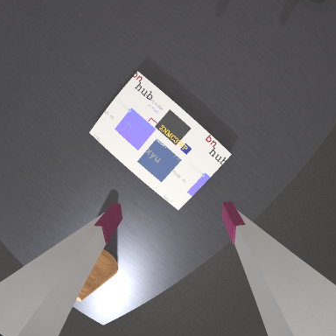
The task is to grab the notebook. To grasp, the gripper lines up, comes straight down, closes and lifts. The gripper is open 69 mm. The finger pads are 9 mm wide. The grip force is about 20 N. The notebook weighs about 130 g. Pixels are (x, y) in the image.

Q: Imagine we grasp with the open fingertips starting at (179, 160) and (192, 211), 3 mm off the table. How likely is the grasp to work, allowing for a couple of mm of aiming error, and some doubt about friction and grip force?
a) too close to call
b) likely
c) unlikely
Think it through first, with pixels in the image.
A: Way in: a finger hits the notebook at (183, 159).
Answer: c
